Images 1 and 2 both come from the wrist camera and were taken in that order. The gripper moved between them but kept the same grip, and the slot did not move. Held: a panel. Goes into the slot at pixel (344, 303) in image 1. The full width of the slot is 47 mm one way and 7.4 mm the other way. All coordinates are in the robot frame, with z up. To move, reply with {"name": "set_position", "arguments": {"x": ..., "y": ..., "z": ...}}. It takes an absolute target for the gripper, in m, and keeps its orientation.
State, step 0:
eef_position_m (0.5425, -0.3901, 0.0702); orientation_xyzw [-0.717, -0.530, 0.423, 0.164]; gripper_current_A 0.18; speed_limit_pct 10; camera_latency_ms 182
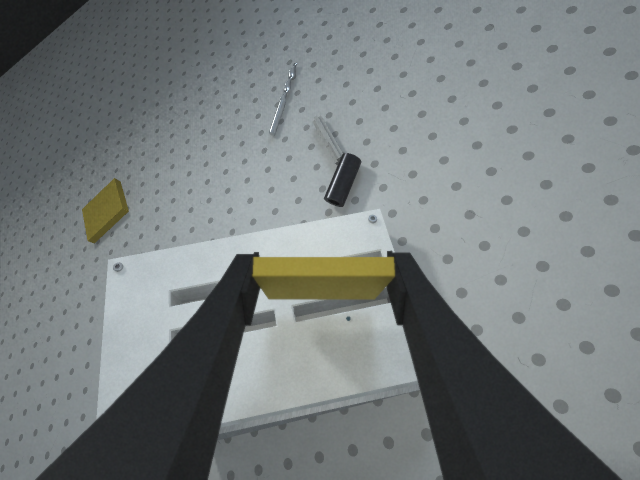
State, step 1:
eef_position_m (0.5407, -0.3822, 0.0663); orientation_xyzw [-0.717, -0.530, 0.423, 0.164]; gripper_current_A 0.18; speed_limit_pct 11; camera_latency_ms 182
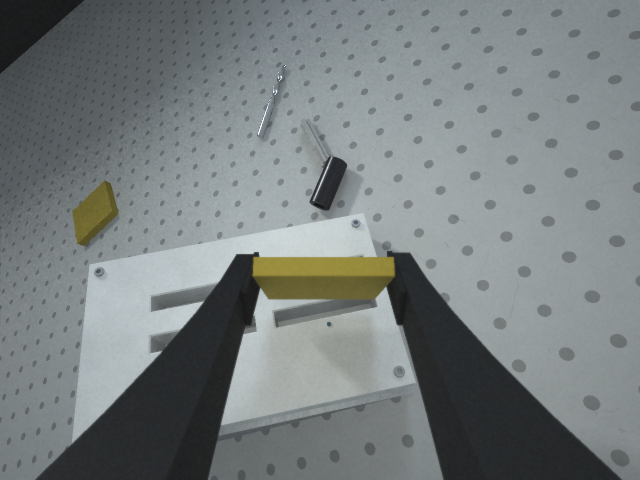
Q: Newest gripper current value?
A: 0.18 A
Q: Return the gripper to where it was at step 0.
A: {"name": "set_position", "arguments": {"x": 0.5425, "y": -0.3901, "z": 0.0702}}
